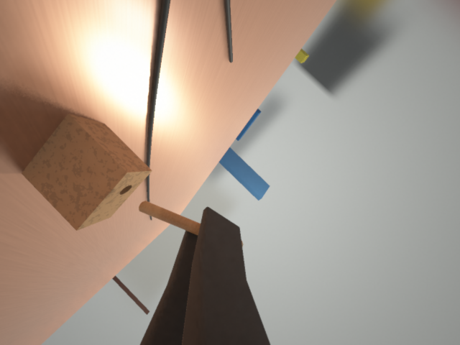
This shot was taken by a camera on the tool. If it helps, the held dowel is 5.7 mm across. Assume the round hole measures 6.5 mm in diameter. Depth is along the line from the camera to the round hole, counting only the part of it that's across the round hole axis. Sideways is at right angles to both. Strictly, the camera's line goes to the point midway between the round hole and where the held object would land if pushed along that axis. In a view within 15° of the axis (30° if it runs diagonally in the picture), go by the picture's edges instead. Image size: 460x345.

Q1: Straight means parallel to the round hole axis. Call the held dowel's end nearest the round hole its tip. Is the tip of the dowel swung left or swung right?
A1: It's swung left.
